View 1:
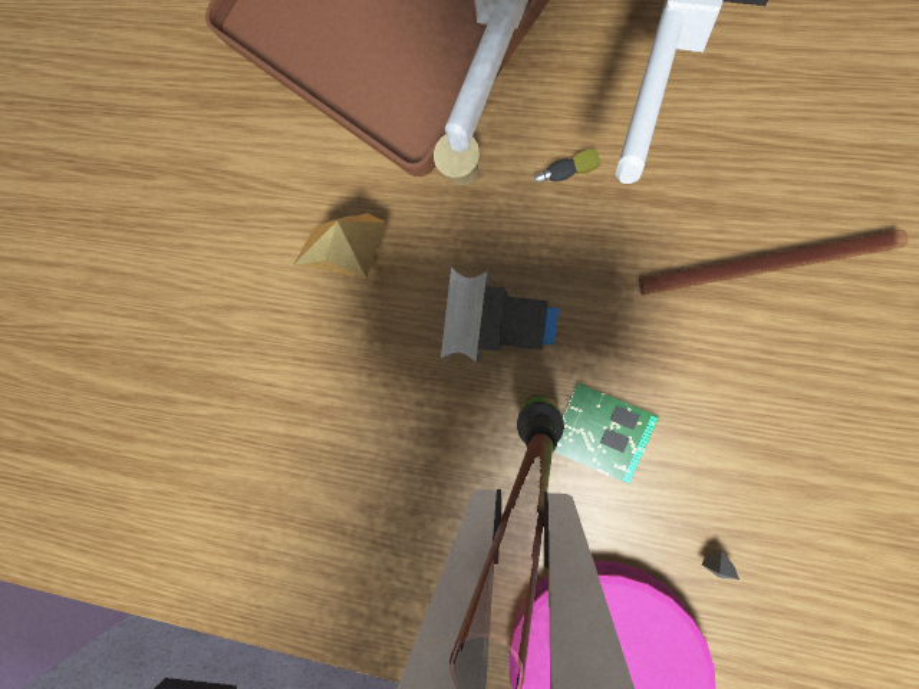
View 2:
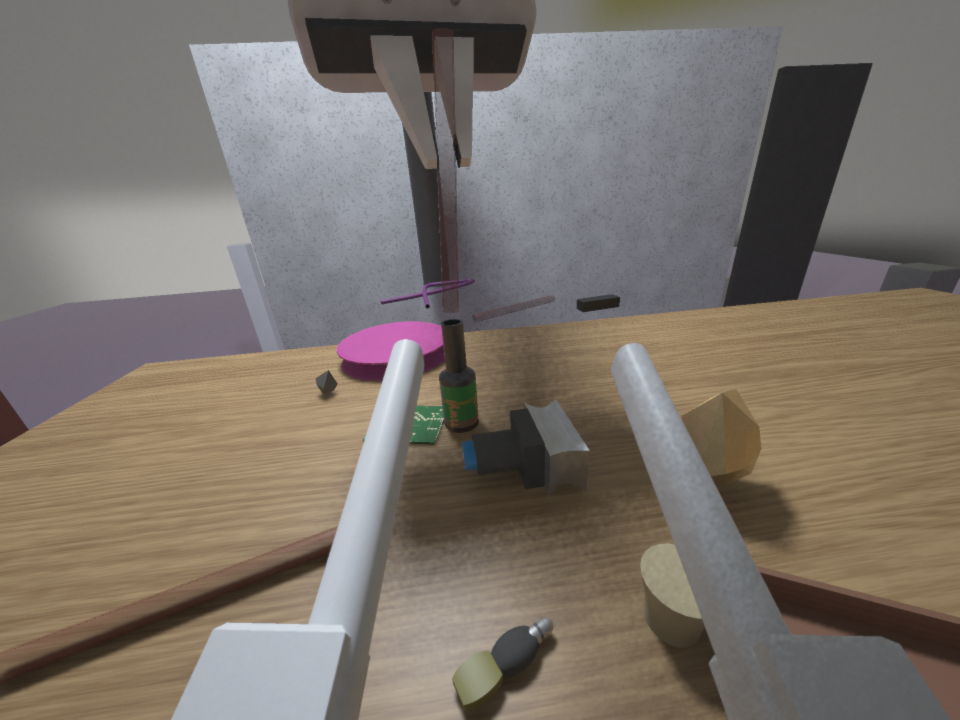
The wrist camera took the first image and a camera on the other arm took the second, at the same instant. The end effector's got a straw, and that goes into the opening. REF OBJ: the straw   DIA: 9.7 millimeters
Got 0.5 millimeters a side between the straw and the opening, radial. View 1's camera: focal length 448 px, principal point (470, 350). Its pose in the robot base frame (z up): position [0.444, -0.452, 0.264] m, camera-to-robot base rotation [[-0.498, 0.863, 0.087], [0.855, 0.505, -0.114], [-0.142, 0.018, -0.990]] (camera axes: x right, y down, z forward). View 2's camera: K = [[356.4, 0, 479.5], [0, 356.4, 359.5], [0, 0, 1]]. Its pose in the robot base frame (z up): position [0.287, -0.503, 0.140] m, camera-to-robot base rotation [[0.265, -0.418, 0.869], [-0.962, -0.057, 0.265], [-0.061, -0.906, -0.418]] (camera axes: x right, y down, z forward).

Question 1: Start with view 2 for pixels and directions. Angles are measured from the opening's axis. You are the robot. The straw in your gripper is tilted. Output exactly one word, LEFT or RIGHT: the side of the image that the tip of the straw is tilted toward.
LEFT
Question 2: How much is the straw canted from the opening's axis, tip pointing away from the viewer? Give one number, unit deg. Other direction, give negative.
-0.5
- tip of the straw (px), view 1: (541, 445)
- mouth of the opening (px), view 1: (541, 441)
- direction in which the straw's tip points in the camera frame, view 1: [0.21, -0.02, 0.98]
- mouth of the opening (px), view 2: (451, 322)
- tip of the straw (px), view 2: (450, 310)
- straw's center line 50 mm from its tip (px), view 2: (448, 220)
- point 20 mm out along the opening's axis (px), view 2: (448, 289)
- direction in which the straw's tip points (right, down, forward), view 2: [0.00, 0.91, 0.40]
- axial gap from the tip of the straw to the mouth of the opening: 7.1 mm
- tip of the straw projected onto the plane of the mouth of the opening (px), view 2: (452, 322)
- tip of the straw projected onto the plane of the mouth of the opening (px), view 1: (540, 441)
